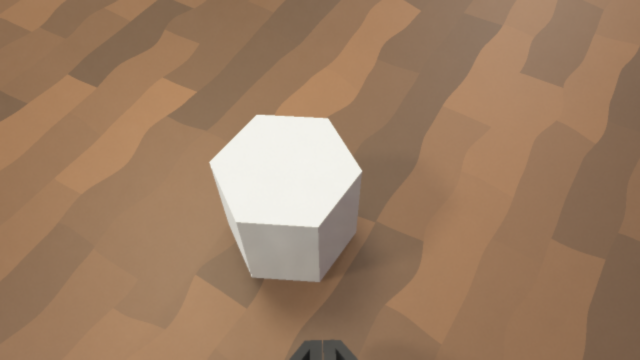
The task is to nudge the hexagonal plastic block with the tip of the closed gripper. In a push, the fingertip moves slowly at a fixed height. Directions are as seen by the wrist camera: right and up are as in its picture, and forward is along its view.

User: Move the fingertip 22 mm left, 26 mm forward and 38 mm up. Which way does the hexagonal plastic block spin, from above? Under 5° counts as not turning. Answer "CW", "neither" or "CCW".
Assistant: CW

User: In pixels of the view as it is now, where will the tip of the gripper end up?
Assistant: (248, 195)

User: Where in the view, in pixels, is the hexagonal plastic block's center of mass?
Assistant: (288, 200)
